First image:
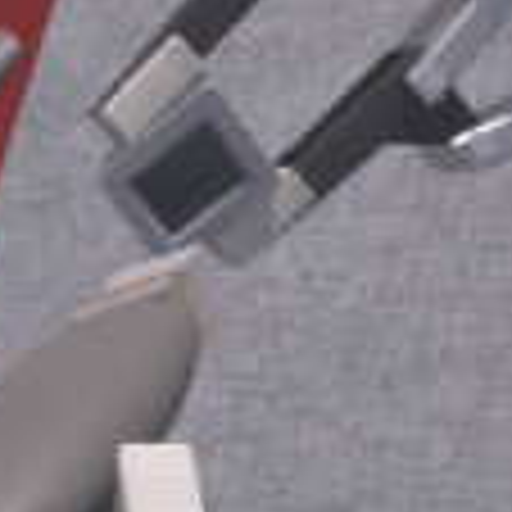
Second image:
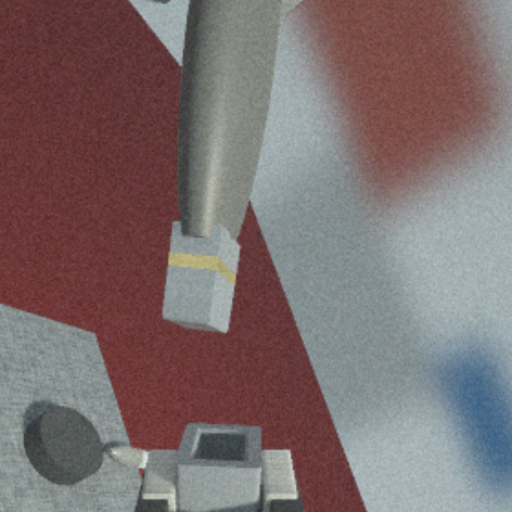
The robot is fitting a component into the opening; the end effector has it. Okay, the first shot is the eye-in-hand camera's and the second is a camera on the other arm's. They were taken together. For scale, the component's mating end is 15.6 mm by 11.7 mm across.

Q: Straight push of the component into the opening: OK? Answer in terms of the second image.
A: Not yet. Tilt the component's back end 8 degrees left and 18 degrees to the near side, pivoting on its tip. Turn it 15 degrees counterclockwise, as seen from its back end. Shift the component 6 mm right and 10 mm to the near side. Then push it straight in.

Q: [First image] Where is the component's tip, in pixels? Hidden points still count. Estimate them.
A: (173, 290)

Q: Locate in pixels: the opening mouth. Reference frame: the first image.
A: (188, 181)

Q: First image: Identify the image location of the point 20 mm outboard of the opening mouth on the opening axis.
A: (192, 205)

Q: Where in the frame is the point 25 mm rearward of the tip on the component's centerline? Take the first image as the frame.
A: (120, 354)

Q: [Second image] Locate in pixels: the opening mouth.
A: (221, 443)

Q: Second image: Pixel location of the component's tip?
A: (196, 326)

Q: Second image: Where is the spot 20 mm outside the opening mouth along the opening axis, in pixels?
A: (222, 368)

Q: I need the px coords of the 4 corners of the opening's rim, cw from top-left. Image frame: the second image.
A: (200, 429), (245, 431), (244, 459), (193, 457)

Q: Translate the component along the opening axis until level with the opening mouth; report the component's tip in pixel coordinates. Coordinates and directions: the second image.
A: (197, 427)

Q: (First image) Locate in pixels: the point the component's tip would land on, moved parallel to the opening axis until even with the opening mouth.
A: (170, 248)
